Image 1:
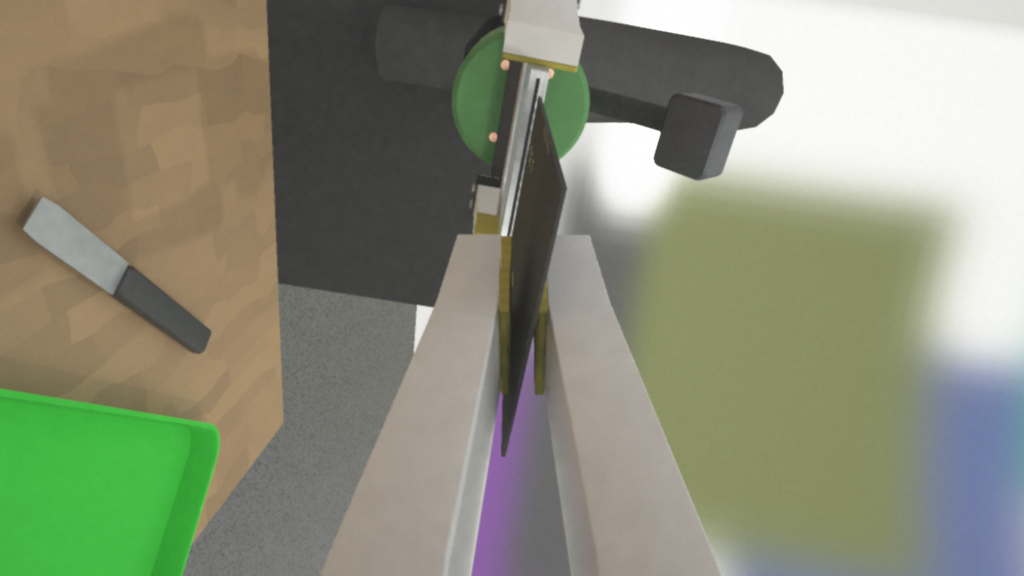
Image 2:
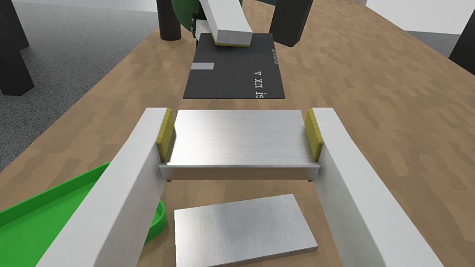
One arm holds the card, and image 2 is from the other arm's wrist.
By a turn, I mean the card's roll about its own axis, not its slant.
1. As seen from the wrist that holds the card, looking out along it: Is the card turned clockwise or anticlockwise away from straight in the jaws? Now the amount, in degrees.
clockwise, 10°
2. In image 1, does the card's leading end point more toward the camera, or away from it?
away
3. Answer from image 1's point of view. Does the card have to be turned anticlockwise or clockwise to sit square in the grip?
anticlockwise
